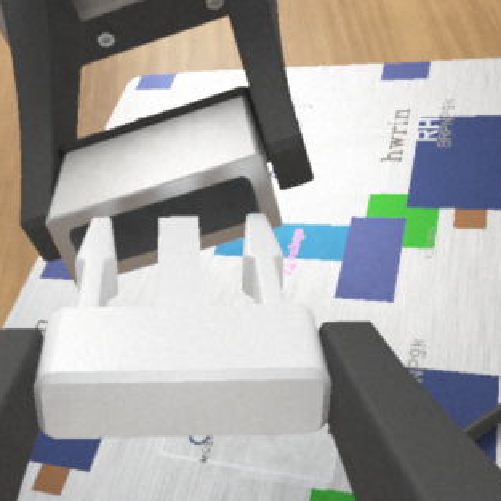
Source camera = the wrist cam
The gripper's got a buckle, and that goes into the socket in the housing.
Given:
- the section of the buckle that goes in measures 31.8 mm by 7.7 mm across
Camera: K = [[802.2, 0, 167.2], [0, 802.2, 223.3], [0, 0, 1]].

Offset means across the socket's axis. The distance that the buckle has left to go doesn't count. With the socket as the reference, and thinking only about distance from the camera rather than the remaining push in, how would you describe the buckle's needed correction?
Further from the camera
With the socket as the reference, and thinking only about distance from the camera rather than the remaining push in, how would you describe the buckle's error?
Closer to the camera than the target
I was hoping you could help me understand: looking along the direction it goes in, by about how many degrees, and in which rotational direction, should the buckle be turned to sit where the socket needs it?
18° counterclockwise
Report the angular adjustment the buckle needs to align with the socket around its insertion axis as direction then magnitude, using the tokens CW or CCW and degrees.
CCW 18
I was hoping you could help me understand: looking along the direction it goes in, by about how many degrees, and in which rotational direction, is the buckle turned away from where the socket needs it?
18° clockwise
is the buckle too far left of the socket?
no
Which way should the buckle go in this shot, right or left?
It should go left.
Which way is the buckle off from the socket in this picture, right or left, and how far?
Right, 2.5 mm
